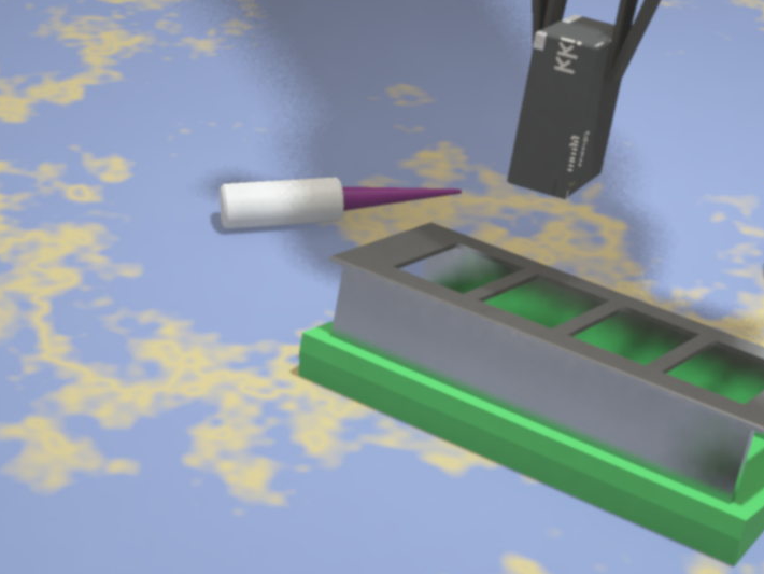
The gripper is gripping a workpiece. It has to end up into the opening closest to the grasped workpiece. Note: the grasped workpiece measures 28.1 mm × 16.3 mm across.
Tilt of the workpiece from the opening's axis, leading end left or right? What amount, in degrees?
right, 1 degree
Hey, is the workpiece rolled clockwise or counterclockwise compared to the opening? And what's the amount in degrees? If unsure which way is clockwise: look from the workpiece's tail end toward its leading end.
counterclockwise, 9 degrees
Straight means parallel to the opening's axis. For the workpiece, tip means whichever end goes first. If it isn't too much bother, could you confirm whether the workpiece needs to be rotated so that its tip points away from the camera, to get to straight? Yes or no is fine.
No
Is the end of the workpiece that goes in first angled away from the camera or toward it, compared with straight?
away
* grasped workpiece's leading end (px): (554, 179)
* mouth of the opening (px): (545, 300)
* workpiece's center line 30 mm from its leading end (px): (577, 67)
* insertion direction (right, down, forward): [-0.17, 0.90, 0.41]
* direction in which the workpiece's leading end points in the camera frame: [-0.15, 0.89, 0.44]
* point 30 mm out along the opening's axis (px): (569, 193)
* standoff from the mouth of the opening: 3.24 cm
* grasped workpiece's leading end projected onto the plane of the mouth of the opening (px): (528, 294)
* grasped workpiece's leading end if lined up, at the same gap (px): (571, 184)
